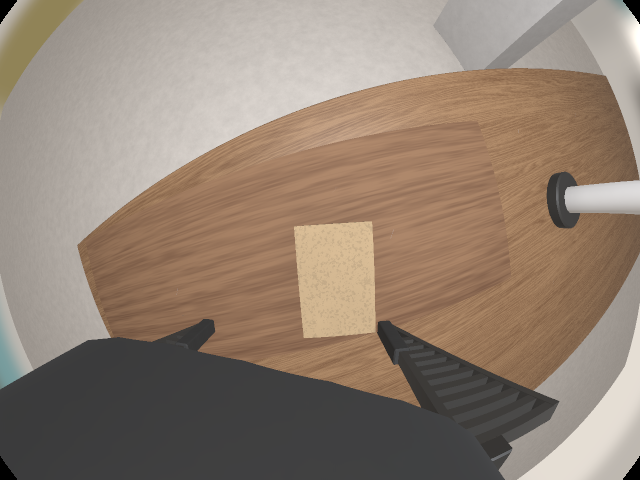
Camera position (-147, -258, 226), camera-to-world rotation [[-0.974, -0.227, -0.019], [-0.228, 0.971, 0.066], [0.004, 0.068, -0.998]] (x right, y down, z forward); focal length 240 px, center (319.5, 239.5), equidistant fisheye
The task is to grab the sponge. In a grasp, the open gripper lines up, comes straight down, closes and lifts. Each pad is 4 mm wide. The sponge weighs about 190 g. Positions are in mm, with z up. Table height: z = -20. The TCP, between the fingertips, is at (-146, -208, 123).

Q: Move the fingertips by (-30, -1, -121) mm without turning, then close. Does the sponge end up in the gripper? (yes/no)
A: yes

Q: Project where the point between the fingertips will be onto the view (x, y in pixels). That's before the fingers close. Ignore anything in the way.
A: (337, 281)

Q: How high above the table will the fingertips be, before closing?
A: 23 mm
